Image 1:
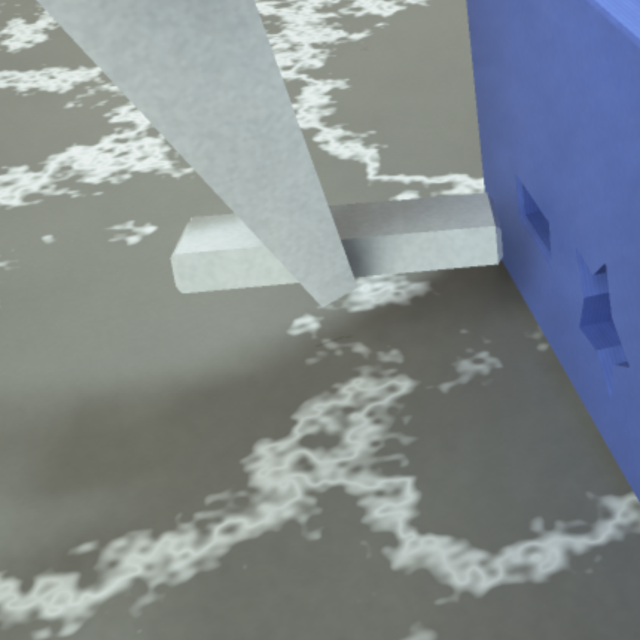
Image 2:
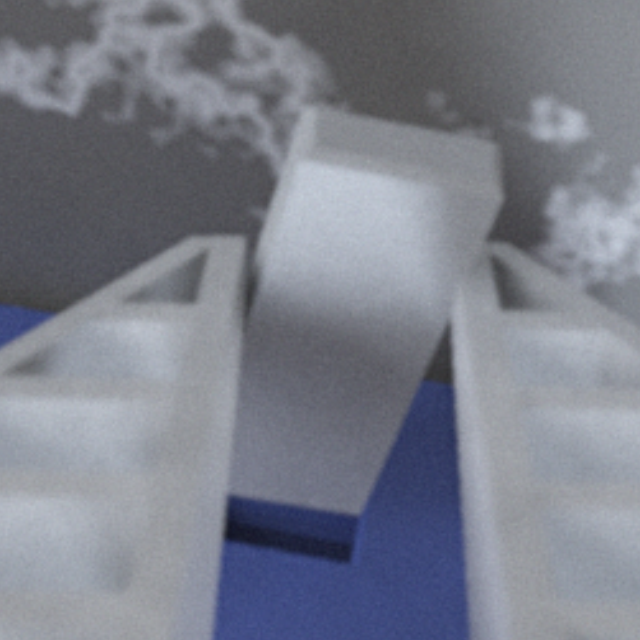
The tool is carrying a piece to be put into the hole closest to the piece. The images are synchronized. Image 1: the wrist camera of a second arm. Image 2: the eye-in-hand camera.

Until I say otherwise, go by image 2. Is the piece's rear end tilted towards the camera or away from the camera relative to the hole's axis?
towards
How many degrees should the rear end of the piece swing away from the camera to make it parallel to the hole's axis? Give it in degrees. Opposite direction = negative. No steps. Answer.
3
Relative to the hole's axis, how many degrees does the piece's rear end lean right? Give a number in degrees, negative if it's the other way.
10
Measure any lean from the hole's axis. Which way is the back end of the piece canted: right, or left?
It's canted right.
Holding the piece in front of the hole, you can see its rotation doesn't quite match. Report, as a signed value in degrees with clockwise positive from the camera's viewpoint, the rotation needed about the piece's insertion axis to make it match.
+9 degrees
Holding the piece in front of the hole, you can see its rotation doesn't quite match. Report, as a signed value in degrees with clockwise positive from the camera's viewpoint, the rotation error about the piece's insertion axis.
-9 degrees
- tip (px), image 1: (497, 226)
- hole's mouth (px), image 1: (533, 219)
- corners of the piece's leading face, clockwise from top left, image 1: (493, 198), (501, 228), (503, 256), (495, 224)
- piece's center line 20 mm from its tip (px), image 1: (334, 241)
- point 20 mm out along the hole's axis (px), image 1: (374, 250)
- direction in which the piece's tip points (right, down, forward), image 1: [0.98, -0.10, 0.16]
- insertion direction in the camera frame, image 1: [0.94, -0.20, 0.29]
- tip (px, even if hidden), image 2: (276, 480)
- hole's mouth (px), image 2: (273, 515)
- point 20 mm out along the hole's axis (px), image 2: (287, 347)
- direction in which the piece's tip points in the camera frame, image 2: [-0.24, 0.68, 0.69]
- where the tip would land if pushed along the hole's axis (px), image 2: (273, 515)
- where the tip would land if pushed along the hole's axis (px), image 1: (533, 219)
